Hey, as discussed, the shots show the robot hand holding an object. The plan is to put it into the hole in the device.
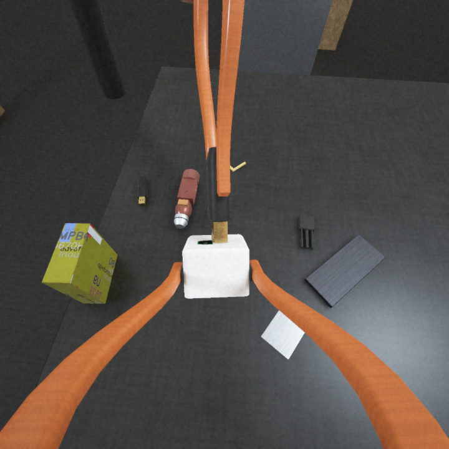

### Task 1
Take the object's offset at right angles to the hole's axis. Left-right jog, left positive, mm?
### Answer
7.8 mm
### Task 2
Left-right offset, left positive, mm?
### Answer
-7.8 mm
